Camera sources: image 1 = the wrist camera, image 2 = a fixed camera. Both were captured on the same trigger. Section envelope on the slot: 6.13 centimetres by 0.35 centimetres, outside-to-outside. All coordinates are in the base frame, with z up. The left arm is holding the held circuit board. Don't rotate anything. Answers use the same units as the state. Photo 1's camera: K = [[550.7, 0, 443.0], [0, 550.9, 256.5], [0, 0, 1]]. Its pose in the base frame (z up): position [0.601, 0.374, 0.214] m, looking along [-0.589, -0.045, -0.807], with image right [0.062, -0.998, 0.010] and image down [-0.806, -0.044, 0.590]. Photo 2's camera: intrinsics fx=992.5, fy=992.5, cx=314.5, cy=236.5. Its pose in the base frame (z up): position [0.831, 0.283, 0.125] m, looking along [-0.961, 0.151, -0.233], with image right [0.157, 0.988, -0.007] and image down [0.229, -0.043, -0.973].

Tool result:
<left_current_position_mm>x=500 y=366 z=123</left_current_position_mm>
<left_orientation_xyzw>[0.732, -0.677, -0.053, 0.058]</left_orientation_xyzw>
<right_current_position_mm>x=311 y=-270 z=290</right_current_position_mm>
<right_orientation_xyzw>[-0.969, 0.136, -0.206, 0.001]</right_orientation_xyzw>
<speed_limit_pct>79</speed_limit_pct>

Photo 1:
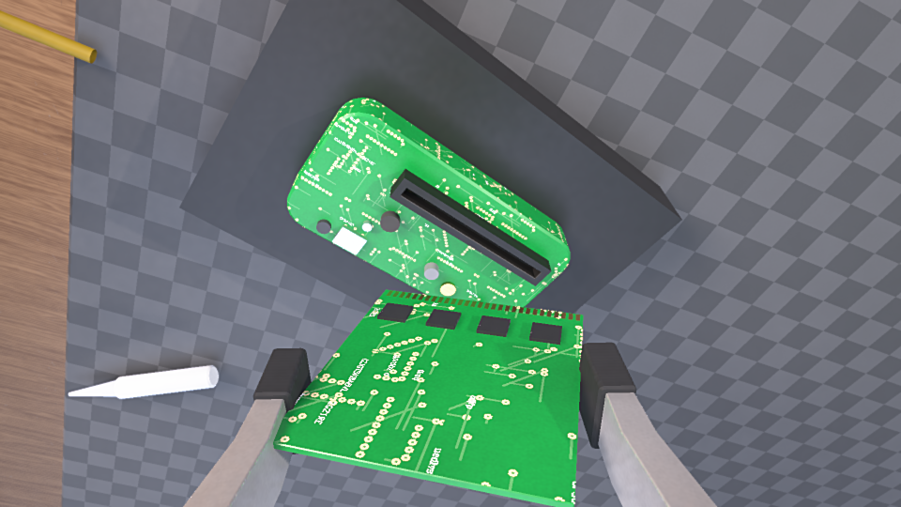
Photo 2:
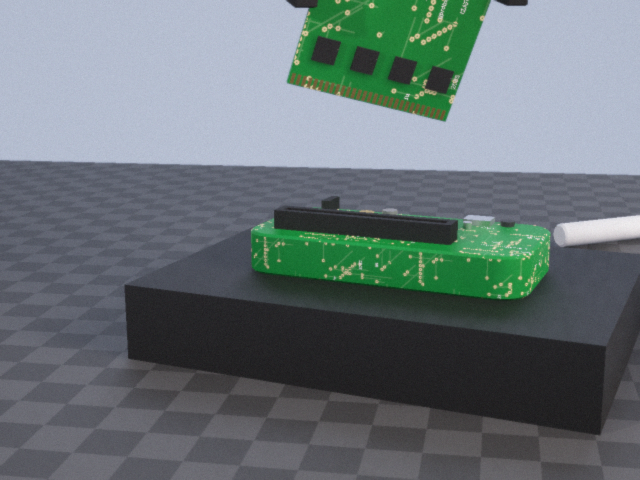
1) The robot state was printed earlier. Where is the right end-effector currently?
x=311 y=-270 z=290
